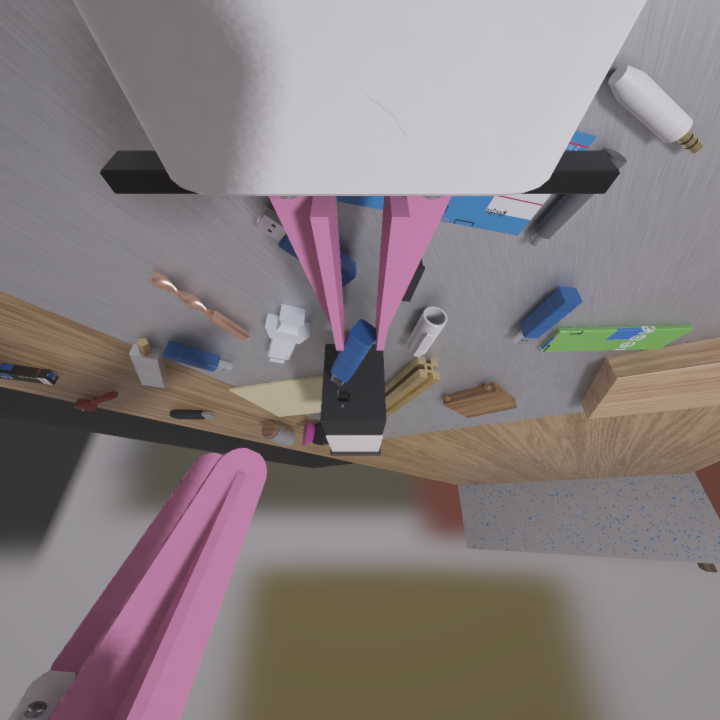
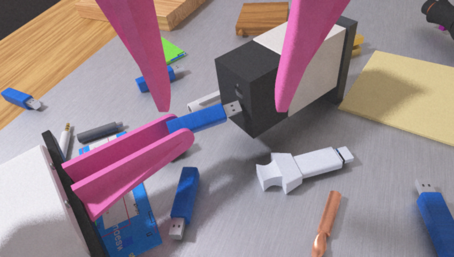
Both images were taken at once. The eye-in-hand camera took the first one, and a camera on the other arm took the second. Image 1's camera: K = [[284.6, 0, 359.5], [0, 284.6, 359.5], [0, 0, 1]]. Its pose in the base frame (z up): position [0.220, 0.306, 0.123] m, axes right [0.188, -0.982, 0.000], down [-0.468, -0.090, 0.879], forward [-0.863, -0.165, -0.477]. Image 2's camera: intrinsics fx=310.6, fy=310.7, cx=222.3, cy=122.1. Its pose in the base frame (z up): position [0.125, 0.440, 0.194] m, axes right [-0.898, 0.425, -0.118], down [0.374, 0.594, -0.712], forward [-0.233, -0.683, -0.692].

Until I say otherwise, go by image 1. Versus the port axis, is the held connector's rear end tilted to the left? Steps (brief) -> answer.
Tip at (338, 379)
50 mm back along its center line: (363, 334)
If it were straight, that would be at (330, 335)
The difference has a component of 32.5 px to the right
At about 2.11 px/mm, that's 32.5 / 2.11 = 15.4 mm
Its rear end leans asin(15.4 / 50) = 18° that way, so its tip points to the left
Answer: No
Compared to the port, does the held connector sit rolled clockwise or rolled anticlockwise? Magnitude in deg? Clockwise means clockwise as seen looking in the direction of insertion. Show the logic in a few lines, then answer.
Across its tip, its midline runs from (332, 375) to (343, 383)
Matched to the port, that would run from (331, 378) to (344, 380)
So it's rolled about 32° clockwise
Answer: Clockwise, 32°
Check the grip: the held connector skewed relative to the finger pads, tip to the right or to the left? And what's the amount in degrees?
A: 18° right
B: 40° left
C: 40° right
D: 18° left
D
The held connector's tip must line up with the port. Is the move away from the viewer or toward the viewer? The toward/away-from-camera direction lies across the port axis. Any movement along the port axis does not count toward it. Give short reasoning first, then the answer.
Image 1: tip at (338, 379), port at (342, 395)
Image 2: tip at (240, 106), port at (238, 92)
Let g be the gap along the axis, d the offset away from image 1's camera, and s the offset to the right in image 1
s ≈ -1.4 mm
In image 1 it looks 10.2 mm out along the axis: 0.37 g + 0.93 d + 0.01 s = 10.2
In image 2 it looks 4.2 mm out along the axis: 0.9 g + 0.25 d + 0.36 s = 4.2
Solving: g = 2.4 mm, d = 10.0 mm
Answer: Toward
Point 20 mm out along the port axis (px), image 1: (340, 382)
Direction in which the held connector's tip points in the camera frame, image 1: [-0.31, 0.49, 0.82]
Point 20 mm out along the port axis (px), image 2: (215, 106)
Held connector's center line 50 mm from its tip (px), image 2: (172, 130)
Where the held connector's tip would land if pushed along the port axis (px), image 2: (242, 105)
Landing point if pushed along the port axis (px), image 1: (338, 381)
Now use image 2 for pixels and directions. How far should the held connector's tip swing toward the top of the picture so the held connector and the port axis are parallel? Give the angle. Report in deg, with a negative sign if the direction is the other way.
+11
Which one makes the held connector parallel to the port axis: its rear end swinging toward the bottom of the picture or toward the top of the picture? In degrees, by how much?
Down, 11°
